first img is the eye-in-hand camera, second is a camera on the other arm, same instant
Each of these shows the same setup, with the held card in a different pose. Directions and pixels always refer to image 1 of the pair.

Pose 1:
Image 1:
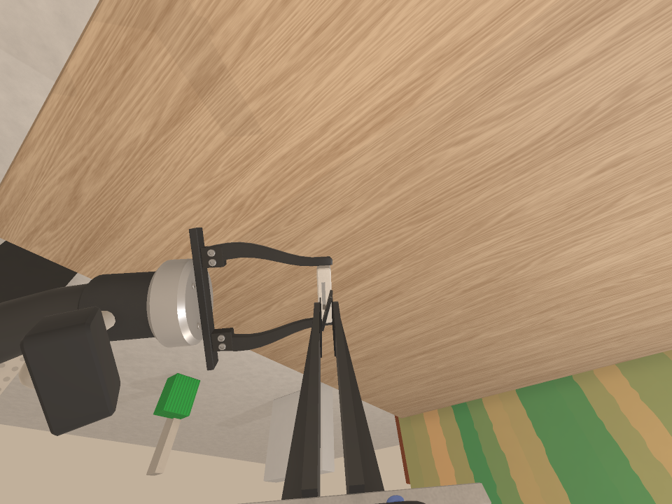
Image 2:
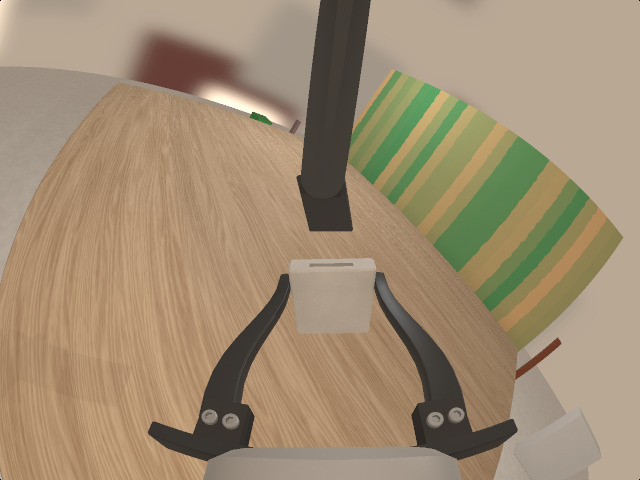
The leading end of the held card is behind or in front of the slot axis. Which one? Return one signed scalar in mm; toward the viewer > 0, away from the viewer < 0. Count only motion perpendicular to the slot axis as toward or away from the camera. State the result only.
-0.1
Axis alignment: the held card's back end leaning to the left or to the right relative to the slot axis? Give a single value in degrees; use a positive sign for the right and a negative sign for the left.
-2
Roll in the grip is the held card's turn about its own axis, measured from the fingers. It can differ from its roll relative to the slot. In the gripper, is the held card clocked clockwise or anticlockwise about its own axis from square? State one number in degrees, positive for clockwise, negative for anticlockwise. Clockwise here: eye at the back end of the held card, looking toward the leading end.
17
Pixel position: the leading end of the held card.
(327, 304)
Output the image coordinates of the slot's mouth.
(323, 296)
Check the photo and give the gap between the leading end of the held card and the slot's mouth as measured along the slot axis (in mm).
20.5

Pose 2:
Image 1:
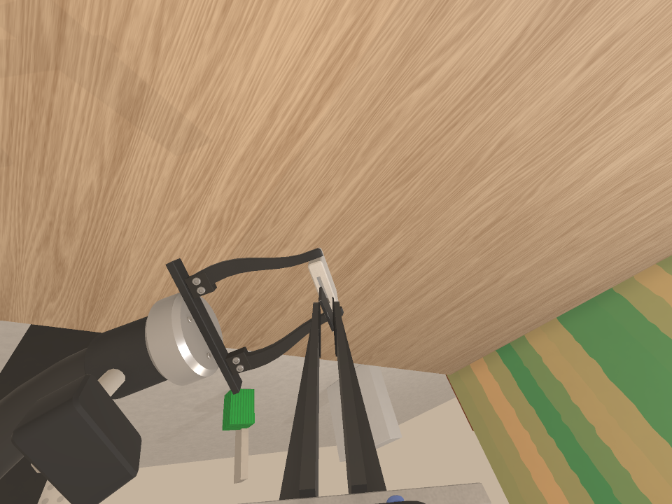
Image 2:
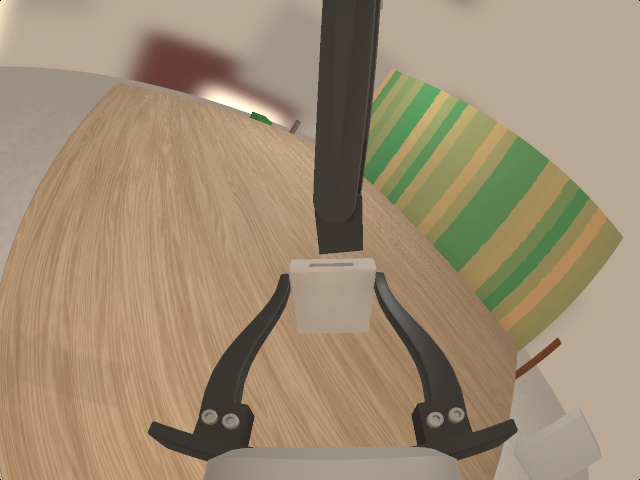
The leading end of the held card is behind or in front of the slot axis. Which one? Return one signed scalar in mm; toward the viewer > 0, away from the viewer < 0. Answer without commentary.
-5.2
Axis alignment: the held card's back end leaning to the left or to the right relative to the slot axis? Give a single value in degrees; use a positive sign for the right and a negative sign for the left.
-1
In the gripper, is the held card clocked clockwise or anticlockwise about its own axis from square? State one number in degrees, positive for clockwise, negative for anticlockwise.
-20
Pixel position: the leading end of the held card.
(326, 300)
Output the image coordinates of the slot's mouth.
(323, 290)
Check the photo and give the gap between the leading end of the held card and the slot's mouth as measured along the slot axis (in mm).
8.6

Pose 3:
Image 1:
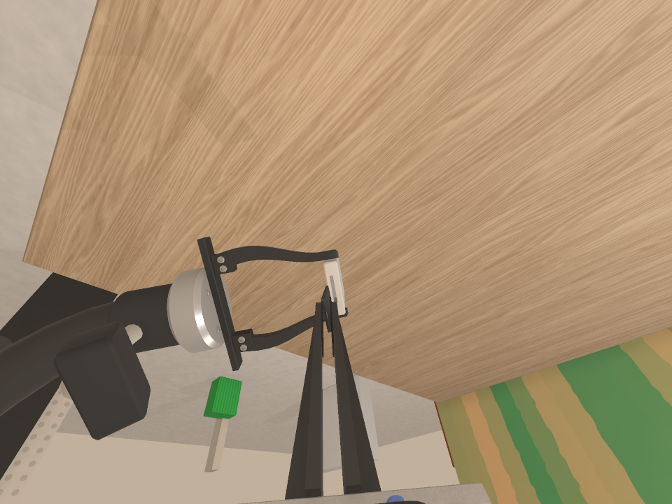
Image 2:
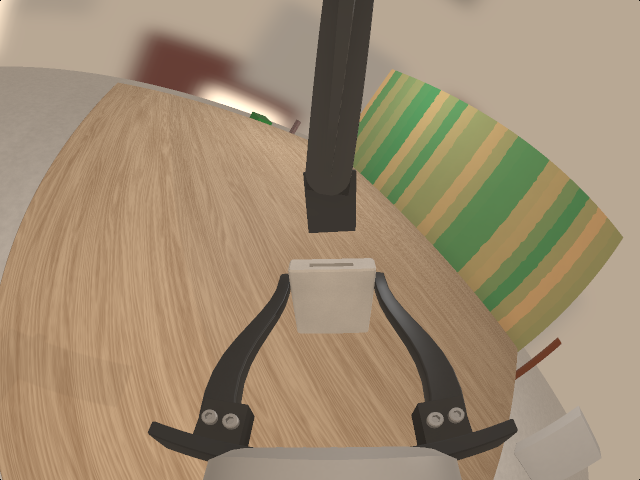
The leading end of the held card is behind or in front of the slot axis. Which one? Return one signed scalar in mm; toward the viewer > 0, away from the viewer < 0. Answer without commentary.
-1.3
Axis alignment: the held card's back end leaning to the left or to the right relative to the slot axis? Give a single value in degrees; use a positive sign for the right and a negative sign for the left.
-3
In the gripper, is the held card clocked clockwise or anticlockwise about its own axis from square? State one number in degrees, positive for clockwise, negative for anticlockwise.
-10
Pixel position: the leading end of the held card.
(330, 299)
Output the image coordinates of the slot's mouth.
(333, 289)
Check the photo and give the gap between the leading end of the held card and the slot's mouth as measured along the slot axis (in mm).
22.9

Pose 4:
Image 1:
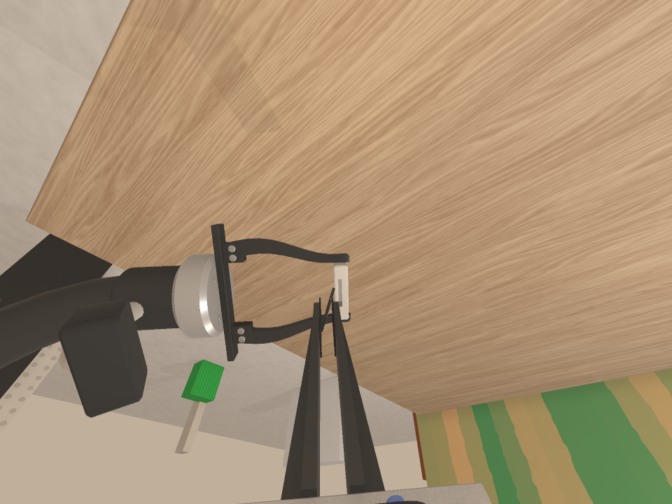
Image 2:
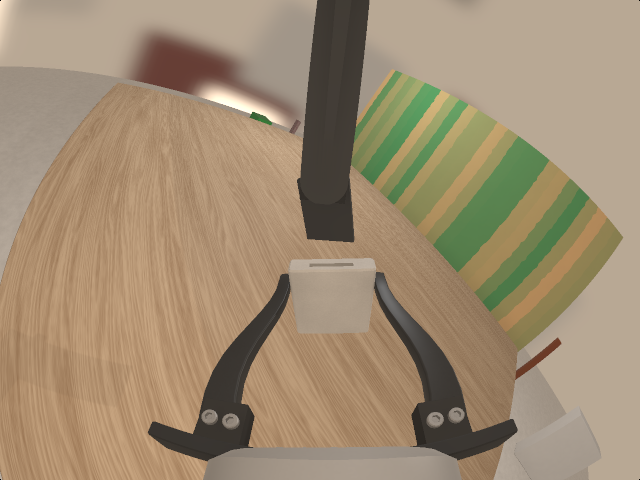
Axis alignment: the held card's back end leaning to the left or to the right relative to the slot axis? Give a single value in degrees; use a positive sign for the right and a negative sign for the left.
-2
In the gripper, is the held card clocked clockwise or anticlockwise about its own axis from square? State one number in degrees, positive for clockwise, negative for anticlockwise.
18
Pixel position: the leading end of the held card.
(329, 302)
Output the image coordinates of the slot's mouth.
(340, 293)
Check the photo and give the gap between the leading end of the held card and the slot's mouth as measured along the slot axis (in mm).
21.1

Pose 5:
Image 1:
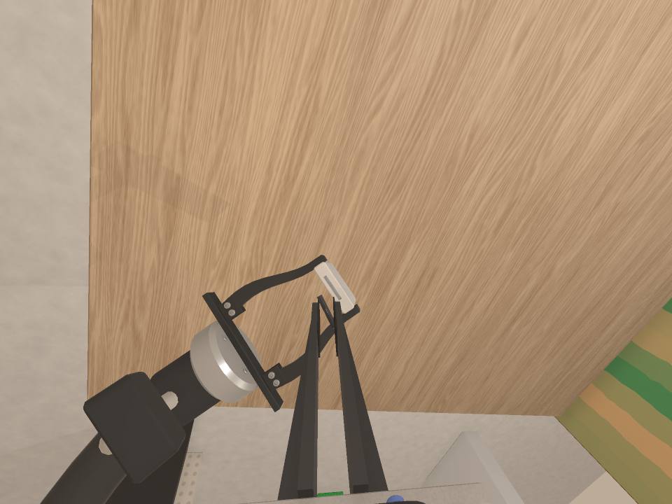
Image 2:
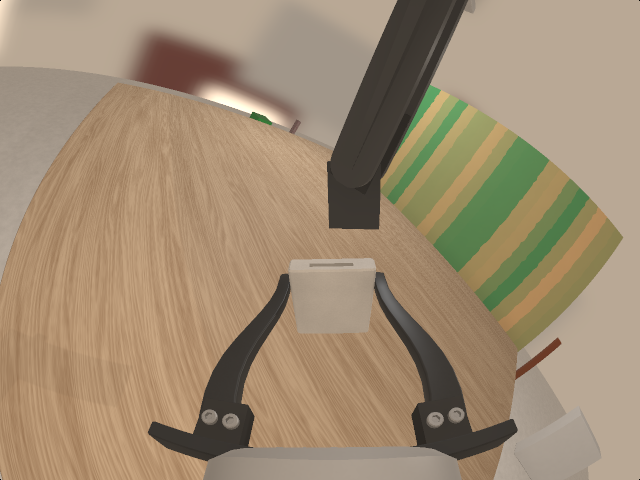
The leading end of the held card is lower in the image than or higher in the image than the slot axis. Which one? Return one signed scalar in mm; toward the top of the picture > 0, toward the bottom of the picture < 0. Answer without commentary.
-14.3
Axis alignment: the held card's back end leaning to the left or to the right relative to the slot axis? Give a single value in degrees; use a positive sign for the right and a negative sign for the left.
6
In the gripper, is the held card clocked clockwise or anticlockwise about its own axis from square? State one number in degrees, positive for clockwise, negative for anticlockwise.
-24
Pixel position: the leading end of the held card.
(327, 308)
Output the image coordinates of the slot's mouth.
(332, 287)
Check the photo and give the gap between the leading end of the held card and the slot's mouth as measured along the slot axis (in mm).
27.7
